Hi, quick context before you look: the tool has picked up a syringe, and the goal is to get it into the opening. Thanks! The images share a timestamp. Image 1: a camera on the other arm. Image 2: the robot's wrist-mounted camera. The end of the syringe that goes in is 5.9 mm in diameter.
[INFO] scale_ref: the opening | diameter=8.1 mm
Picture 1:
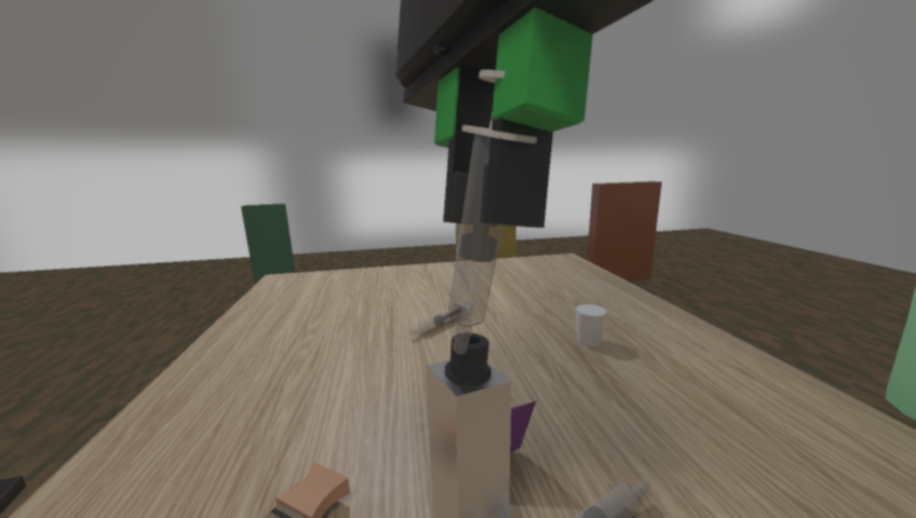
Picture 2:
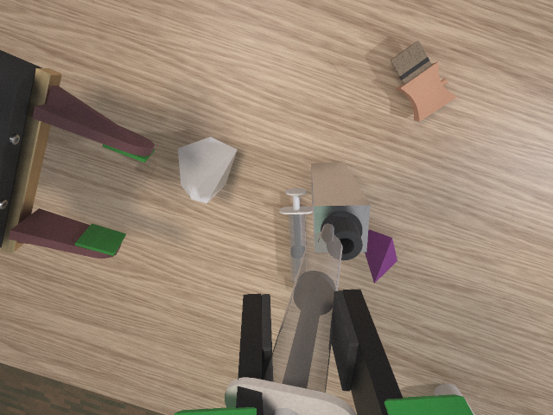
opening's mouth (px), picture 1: [470, 339]
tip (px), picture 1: [460, 350]
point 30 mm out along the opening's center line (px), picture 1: [475, 267]
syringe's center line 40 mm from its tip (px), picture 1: [477, 250]
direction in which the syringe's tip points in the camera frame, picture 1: [-0.14, 0.92, 0.35]
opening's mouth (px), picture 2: [344, 246]
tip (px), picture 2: [328, 228]
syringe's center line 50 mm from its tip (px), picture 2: [310, 314]
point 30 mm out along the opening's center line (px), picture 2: [354, 293]
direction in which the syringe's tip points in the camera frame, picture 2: [0.25, -0.41, 0.88]
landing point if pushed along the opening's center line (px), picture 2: [328, 227]
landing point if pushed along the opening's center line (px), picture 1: [459, 351]
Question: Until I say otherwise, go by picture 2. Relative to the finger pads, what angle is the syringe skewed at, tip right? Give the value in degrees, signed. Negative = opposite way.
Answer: 17
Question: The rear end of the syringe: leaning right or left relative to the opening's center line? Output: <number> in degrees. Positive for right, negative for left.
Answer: -9
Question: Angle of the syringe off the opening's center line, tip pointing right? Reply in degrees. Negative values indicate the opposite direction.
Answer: 9
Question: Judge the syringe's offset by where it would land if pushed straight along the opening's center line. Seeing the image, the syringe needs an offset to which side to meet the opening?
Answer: The right
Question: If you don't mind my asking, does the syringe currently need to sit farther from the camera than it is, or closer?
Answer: farther
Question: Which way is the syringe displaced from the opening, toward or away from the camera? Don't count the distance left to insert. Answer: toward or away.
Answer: toward
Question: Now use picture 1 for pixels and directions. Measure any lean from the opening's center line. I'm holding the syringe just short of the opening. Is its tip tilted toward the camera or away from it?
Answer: Away from the camera.
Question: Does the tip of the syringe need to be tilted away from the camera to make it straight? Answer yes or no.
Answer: no
